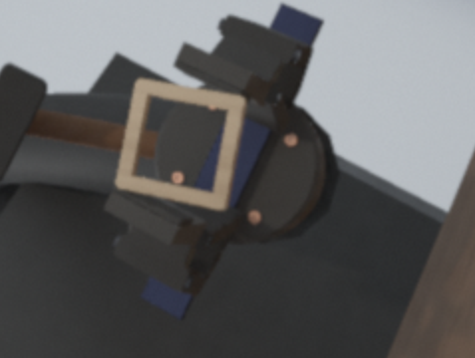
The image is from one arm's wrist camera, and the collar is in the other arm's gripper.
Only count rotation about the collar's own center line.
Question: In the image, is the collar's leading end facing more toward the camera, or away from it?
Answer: Toward

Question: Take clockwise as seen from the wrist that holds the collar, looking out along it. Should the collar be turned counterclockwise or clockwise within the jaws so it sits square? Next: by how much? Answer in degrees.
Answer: Counterclockwise, 15 deg
